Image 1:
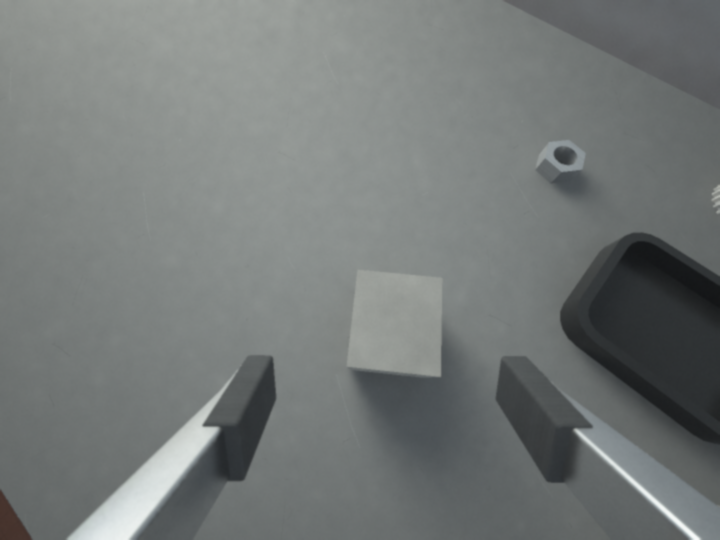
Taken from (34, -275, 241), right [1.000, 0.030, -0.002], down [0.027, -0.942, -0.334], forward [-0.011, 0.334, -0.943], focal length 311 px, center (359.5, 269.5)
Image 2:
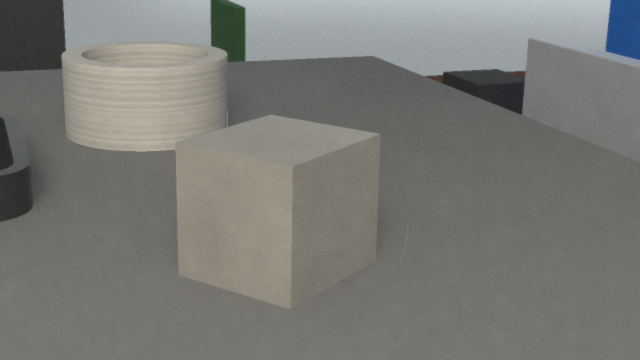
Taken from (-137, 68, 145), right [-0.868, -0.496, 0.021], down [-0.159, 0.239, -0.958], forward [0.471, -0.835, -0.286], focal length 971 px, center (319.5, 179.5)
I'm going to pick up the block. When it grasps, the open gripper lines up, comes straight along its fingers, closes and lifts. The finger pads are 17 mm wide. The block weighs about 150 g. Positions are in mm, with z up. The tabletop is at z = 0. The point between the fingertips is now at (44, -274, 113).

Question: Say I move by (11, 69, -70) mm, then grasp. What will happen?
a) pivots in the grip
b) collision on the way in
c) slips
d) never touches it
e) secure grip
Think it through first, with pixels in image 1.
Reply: Open fingertips: (330, 270) and (458, 270)
Their height above the table: 43 mm
Way in: clear.
The fingers overlap it by 19 mm from their tips.
Width at the pads: 54 mm
Once gripped, the pads press on it head-on.
Weight: about 150 g
Center of mass: (392, 327)
The pads can hold that.
Answer: e

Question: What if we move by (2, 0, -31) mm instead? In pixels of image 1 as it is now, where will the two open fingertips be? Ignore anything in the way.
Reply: (295, 378) and (474, 379)

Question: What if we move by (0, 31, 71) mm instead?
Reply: (204, 215) and (623, 216)
